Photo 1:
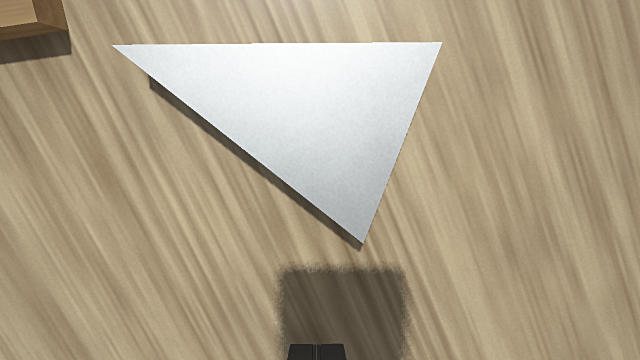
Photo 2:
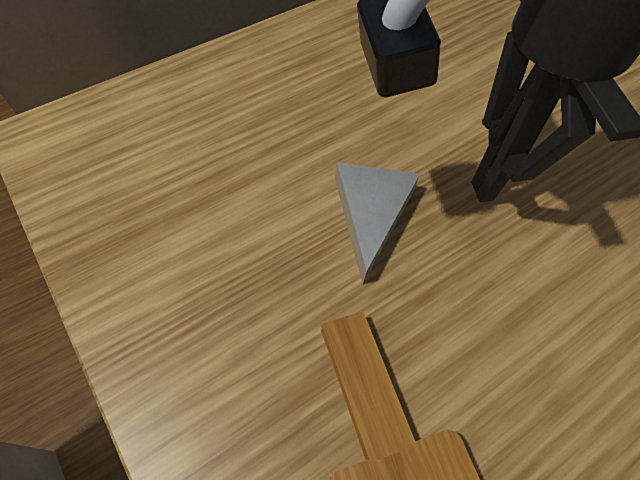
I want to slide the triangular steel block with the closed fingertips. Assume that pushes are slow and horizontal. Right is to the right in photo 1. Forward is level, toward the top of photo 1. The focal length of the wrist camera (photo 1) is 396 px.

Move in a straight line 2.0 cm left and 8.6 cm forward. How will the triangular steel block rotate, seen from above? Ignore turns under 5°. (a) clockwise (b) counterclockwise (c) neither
a

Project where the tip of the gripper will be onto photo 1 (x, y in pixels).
(248, 97)

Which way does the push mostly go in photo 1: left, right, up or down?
up

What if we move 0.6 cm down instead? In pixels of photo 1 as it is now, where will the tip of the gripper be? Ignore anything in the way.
(316, 347)

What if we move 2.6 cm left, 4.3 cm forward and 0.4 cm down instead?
(238, 233)

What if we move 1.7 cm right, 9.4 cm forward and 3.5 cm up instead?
(397, 57)
